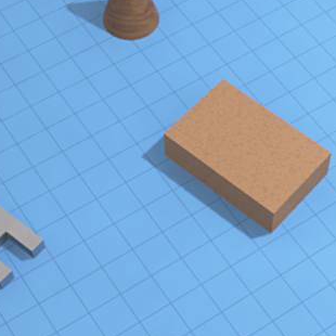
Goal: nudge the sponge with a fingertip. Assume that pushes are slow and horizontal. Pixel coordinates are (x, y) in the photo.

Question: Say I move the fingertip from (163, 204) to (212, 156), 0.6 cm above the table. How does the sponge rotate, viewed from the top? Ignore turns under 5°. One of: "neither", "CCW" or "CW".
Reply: CW
